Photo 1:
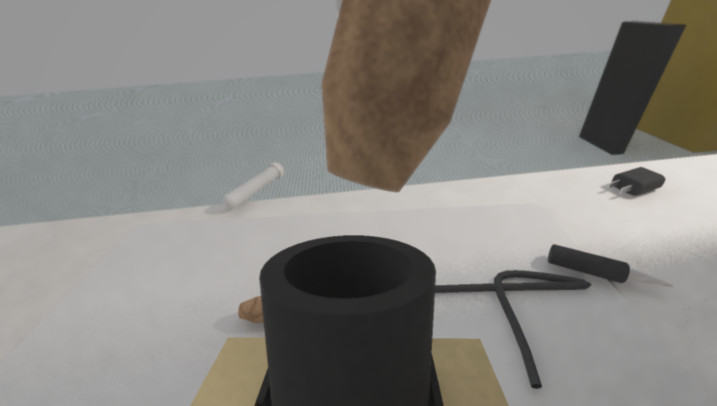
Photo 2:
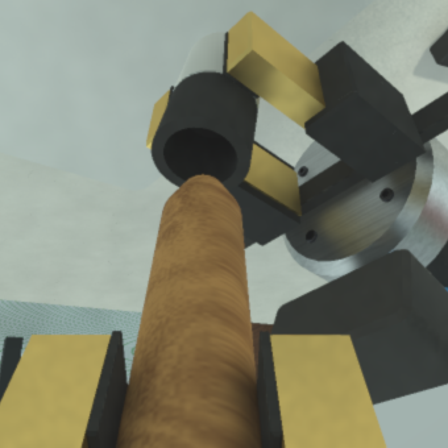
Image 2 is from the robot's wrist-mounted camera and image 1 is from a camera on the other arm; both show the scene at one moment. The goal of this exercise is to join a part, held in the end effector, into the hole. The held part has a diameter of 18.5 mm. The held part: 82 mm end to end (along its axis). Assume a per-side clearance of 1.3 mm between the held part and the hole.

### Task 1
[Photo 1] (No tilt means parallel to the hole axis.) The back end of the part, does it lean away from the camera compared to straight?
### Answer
Yes
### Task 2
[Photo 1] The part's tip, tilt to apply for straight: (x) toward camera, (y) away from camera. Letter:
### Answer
y
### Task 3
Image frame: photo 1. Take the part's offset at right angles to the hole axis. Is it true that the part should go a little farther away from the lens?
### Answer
Yes
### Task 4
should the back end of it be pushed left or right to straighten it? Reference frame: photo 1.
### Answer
left
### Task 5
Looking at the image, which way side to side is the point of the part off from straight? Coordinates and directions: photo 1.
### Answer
Left
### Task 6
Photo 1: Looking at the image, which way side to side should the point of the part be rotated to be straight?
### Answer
Right
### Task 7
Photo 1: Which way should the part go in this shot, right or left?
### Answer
It should go left.
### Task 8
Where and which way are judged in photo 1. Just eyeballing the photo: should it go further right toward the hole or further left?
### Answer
It should go further left.
